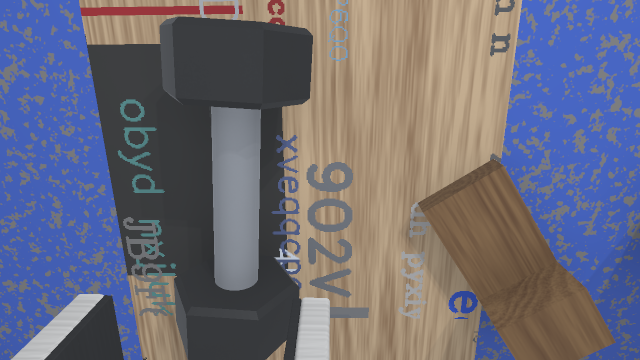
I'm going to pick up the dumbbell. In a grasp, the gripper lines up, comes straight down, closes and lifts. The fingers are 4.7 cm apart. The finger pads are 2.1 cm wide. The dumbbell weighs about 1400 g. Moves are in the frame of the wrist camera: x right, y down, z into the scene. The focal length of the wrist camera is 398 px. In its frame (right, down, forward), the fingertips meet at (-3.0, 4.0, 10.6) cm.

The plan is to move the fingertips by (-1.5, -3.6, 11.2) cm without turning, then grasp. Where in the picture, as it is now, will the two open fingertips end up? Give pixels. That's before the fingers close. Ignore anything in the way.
(194, 187) and (279, 188)

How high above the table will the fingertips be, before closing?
2.2 cm

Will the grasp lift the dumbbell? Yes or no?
Yes

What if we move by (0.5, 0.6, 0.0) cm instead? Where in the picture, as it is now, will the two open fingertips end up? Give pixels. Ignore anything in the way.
(138, 350) and (313, 354)
